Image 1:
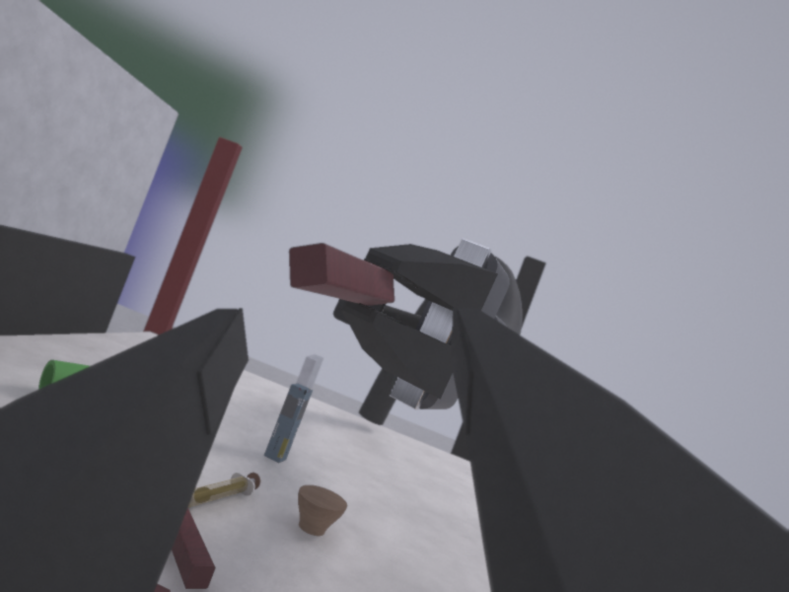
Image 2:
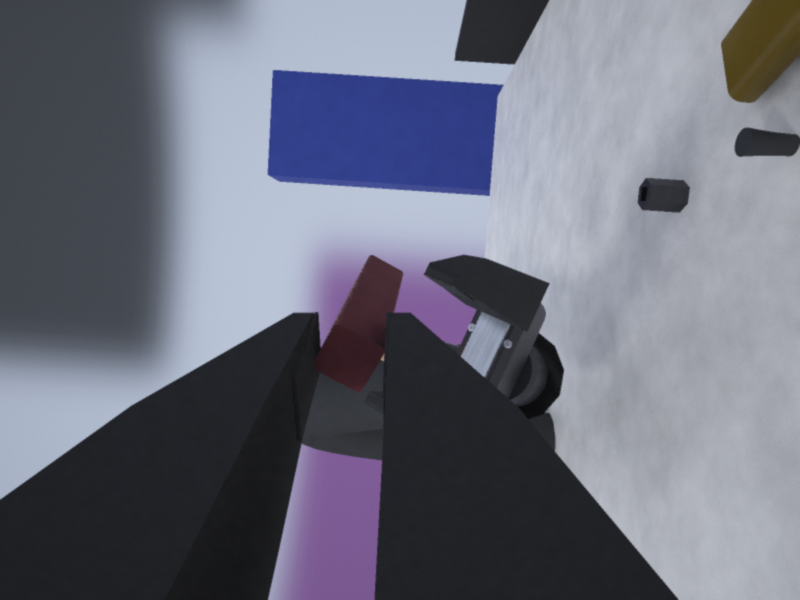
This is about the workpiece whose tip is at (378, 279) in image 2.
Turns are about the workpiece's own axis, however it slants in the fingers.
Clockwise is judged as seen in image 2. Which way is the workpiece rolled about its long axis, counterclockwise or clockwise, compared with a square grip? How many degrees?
clockwise, 29 degrees
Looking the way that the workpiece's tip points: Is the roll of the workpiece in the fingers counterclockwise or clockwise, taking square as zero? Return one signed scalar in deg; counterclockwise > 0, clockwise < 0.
-29
